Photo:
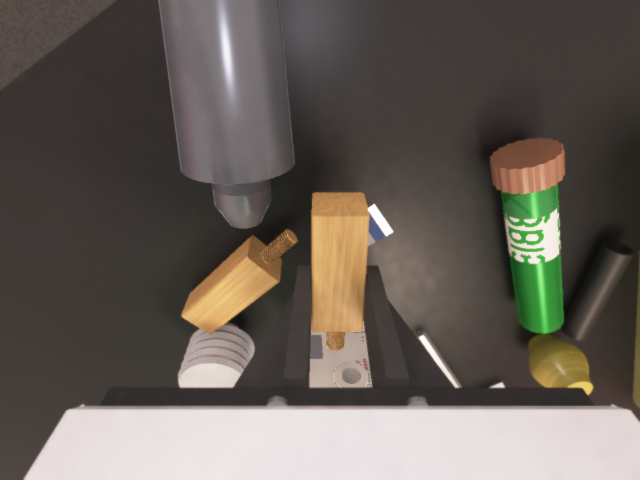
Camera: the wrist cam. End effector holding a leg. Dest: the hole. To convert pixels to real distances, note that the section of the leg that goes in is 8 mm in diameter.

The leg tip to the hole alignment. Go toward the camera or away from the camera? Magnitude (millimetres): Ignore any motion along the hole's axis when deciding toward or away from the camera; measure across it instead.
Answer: Toward, 0.8 mm
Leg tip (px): (335, 344)
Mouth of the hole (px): (351, 375)
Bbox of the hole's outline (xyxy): [341, 367, 360, 383]
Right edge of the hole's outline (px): (360, 376)
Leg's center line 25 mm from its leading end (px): (336, 300)
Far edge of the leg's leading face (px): (335, 337)
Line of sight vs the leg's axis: 43 degrees
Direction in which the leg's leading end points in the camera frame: [0.00, 0.86, 0.52]
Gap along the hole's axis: 18.6 mm
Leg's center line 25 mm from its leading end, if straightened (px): (336, 300)
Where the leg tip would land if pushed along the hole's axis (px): (334, 372)
